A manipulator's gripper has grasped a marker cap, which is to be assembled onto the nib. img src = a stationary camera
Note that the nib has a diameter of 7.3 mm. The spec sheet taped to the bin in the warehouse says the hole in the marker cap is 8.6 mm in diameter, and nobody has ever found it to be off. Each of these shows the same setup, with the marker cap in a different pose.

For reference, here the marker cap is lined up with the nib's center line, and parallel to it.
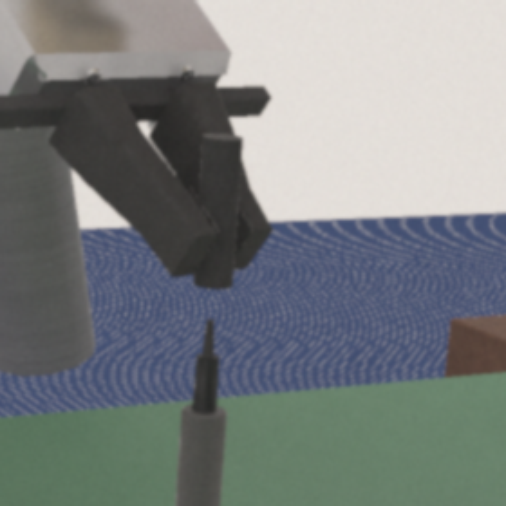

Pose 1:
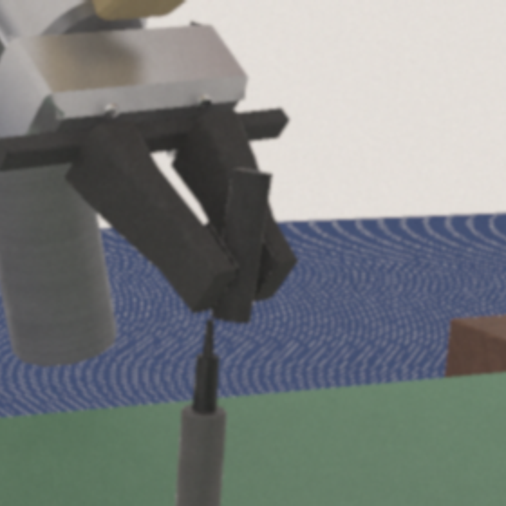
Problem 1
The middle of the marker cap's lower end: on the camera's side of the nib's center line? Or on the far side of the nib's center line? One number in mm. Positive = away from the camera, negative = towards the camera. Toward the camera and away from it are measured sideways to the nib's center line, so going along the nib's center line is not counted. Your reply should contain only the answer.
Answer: -5.4
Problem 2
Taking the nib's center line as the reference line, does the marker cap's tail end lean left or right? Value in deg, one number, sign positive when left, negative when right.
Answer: -4
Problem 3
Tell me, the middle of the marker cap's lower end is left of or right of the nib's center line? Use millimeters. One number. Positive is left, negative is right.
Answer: -5.5
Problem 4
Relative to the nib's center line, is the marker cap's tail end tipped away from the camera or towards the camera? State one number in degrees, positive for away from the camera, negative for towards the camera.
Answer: 6
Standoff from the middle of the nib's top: 1.6 mm

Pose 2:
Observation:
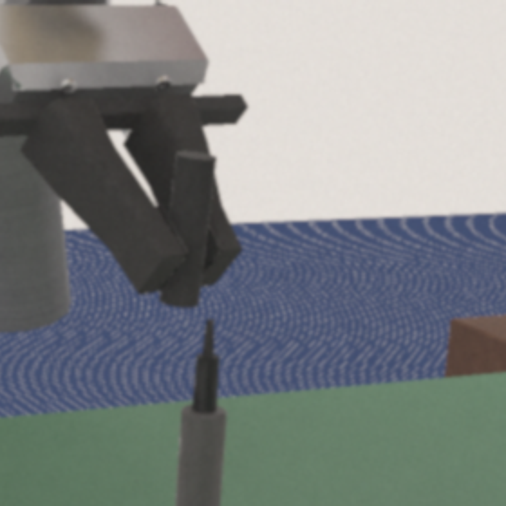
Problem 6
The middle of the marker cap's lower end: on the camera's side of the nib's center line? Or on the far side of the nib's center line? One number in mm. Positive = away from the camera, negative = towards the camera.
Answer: -2.9
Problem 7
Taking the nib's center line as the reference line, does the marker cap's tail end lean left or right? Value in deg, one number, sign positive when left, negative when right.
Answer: -3
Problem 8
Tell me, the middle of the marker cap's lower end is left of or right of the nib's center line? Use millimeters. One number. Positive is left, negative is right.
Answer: 9.1
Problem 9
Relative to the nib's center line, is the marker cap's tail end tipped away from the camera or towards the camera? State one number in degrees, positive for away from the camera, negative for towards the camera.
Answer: -1
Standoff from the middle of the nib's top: 4.8 mm

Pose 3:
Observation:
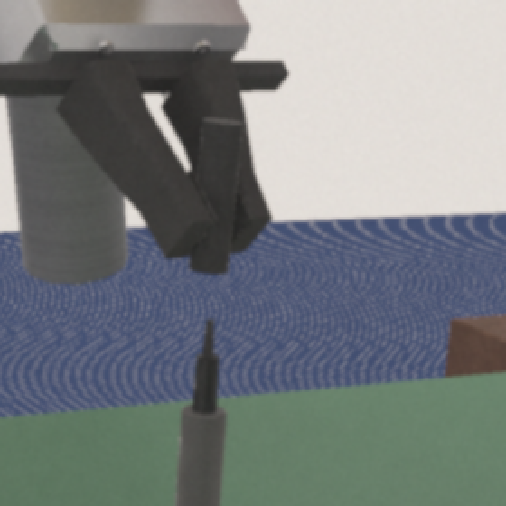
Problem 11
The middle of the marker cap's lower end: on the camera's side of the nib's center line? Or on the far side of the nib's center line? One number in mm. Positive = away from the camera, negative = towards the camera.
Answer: 0.5
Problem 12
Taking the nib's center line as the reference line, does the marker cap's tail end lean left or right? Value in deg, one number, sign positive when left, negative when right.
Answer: -2
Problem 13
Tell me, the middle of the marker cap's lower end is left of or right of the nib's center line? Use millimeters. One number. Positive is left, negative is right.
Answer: 1.6
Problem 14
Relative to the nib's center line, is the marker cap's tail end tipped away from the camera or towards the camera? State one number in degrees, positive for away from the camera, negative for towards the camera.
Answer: 2
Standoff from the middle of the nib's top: 13.8 mm

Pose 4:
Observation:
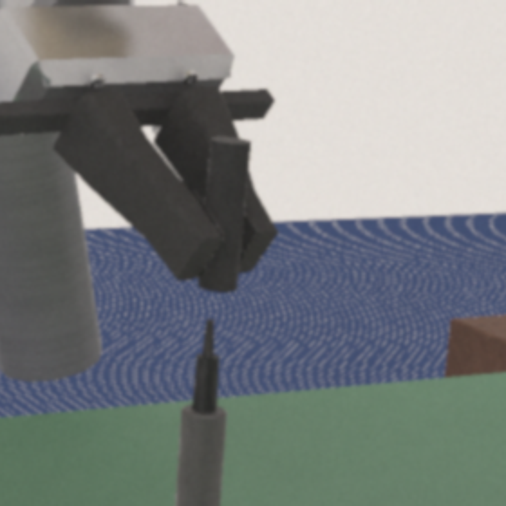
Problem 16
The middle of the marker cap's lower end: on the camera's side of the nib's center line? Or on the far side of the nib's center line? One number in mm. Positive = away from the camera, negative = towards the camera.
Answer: 1.1
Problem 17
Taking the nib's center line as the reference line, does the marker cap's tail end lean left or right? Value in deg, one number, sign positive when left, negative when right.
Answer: -1
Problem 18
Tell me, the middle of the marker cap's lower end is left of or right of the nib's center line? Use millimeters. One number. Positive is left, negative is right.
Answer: -1.3
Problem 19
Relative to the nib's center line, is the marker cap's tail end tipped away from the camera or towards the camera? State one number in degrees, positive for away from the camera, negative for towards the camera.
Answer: 0
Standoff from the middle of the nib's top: 8.9 mm
